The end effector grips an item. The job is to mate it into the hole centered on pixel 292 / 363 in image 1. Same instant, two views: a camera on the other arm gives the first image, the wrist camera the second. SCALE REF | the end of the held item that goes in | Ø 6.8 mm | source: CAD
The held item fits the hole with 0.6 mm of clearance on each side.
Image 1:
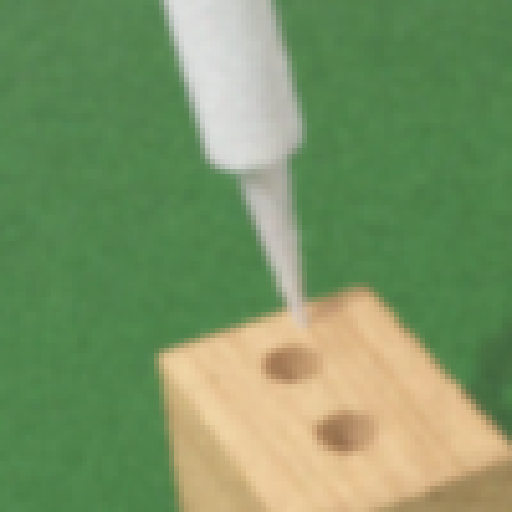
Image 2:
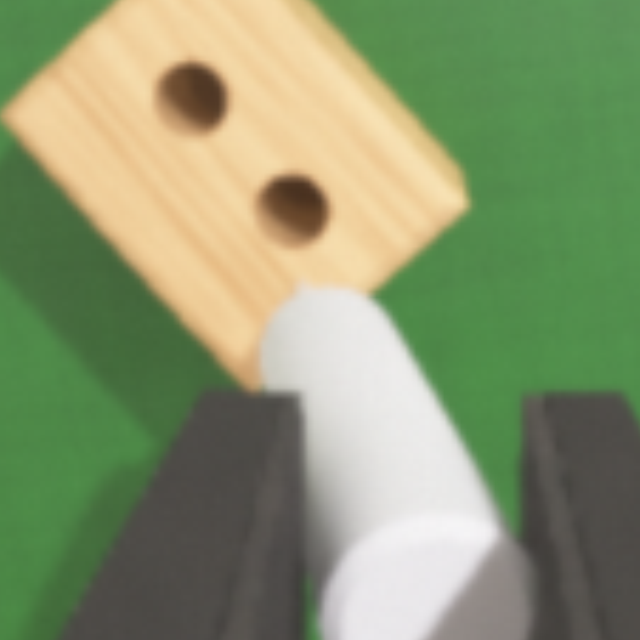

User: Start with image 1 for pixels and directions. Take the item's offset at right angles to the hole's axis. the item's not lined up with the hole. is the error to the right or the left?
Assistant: to the right

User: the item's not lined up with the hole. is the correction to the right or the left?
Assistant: to the left

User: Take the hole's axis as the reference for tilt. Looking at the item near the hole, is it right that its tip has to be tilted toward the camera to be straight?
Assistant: No

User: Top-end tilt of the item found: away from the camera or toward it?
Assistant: The top end is tilted 3° away from the camera.

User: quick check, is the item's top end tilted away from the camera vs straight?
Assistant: yes

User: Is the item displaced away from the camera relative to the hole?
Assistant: Yes

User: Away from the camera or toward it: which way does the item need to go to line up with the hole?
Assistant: toward

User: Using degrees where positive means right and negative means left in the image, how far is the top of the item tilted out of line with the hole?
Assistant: -8°
